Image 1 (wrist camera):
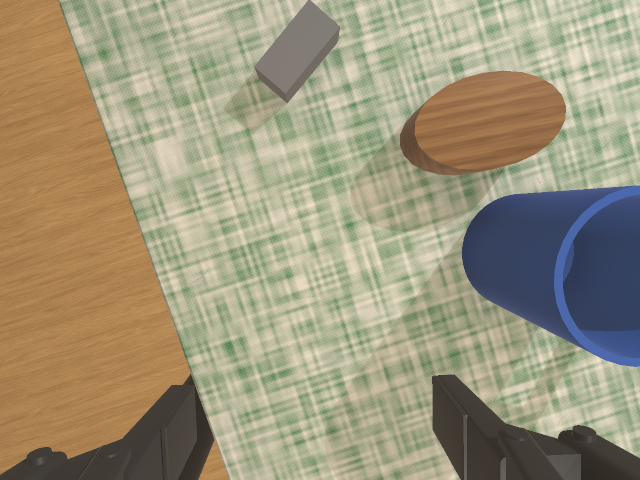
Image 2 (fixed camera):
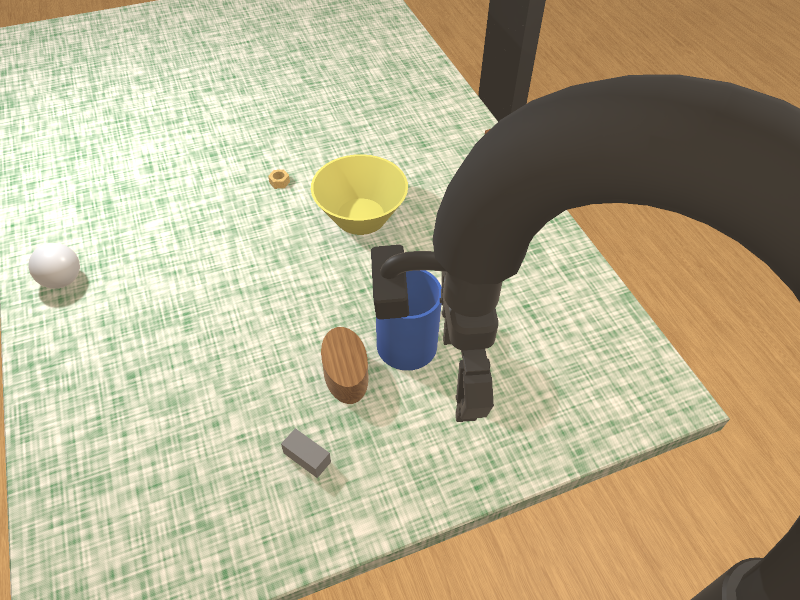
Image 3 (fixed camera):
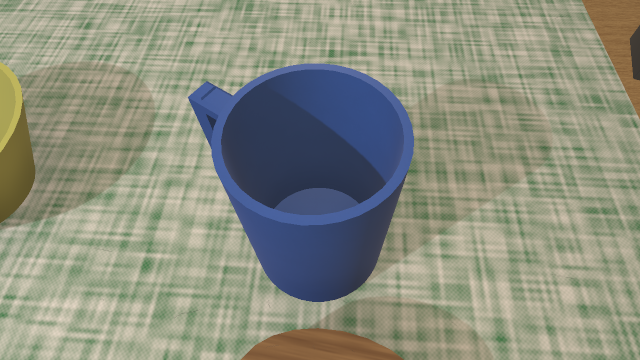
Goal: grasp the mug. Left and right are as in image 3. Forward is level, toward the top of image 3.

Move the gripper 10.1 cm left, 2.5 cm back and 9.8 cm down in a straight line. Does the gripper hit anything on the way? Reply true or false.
true
